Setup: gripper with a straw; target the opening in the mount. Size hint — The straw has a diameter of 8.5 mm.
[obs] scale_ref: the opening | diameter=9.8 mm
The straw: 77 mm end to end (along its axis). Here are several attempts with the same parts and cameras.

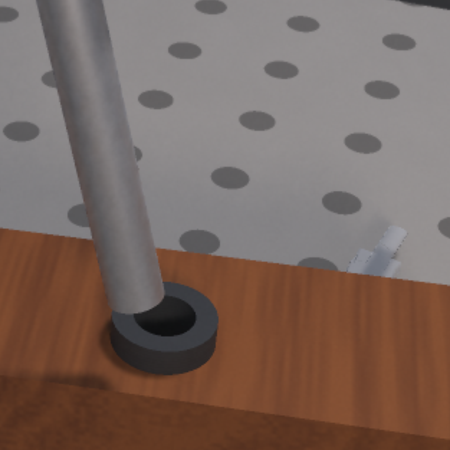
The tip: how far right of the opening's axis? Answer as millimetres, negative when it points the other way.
-5
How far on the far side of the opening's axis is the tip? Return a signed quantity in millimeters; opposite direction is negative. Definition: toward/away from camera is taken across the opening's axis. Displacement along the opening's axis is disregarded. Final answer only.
-10
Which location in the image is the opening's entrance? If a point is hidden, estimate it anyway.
(164,315)
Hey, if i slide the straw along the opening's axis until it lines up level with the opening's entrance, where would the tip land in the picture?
(131,357)

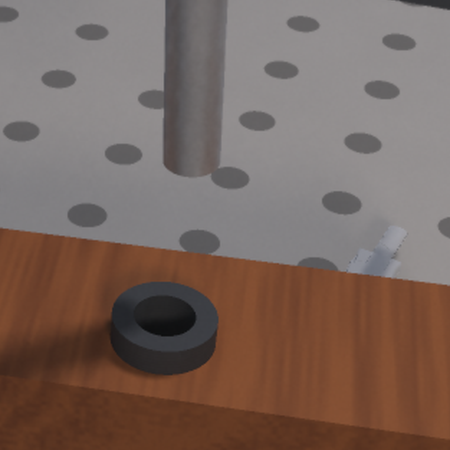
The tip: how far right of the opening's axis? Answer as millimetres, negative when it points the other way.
2
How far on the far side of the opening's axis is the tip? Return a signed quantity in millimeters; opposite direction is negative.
4
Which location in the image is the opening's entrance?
(164,315)
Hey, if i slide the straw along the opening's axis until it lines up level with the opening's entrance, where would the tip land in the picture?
(178,299)

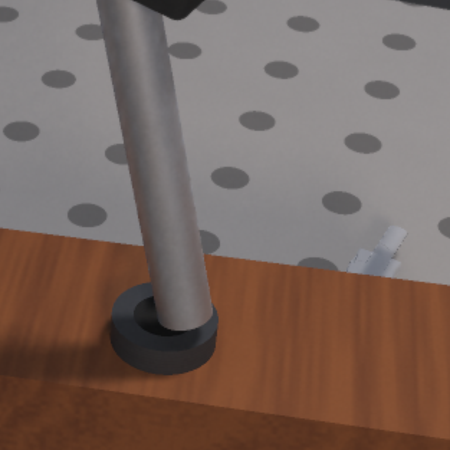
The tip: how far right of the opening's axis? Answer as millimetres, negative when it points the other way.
3
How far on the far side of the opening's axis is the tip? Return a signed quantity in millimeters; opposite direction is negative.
-3
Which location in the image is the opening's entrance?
(164,315)
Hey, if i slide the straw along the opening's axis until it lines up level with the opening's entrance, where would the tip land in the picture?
(183,330)

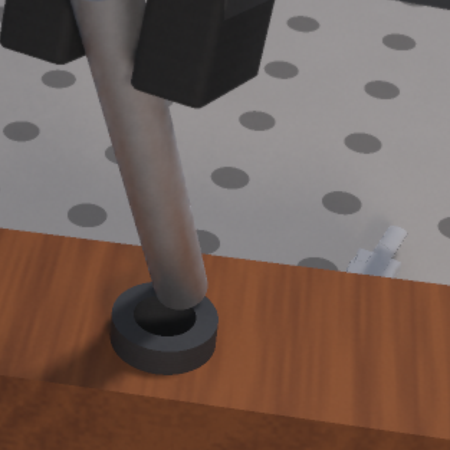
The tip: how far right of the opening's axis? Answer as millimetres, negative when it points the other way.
2
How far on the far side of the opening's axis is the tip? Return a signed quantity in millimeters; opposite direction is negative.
5
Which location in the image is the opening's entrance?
(164,315)
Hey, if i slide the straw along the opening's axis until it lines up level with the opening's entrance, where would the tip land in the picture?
(180,295)

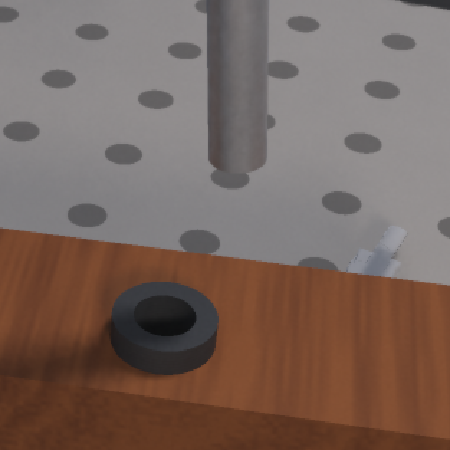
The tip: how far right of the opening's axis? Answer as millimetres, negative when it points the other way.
9
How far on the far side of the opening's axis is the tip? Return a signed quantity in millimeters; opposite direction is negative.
3
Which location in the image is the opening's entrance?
(164,315)
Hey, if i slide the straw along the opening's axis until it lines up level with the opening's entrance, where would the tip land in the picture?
(220,307)

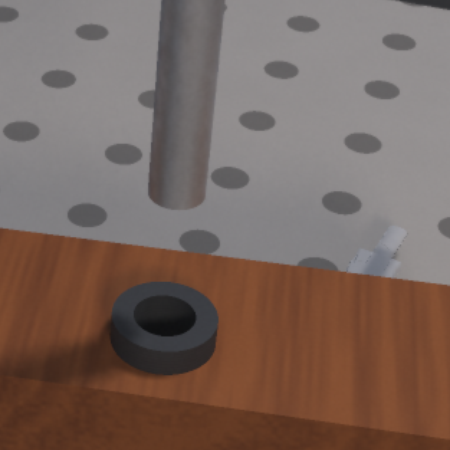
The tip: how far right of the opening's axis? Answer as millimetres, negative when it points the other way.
0
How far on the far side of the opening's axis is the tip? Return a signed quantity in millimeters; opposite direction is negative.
0
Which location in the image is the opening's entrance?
(164,315)
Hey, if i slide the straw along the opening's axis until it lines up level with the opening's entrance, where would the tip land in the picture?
(166,316)

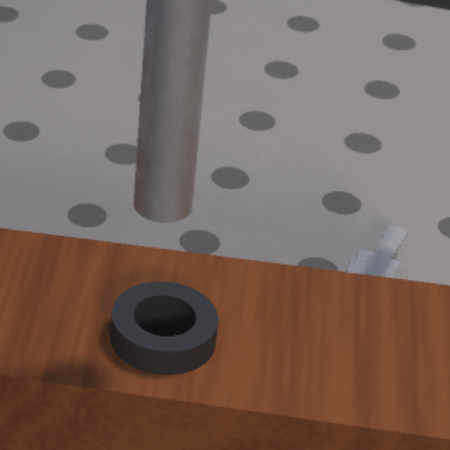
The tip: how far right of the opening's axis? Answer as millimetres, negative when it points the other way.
-2
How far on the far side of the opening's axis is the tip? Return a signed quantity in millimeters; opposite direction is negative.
-5
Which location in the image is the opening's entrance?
(164,315)
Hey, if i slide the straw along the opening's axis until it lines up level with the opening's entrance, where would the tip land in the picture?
(152,335)

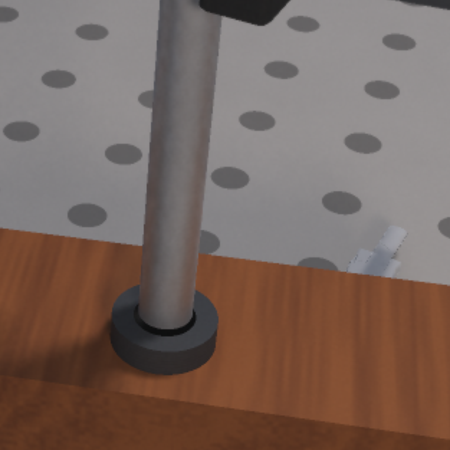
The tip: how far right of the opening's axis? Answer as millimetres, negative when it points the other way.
0
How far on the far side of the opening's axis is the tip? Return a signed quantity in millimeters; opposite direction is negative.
0
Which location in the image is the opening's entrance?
(164,315)
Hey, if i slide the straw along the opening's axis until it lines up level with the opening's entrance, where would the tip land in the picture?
(164,315)
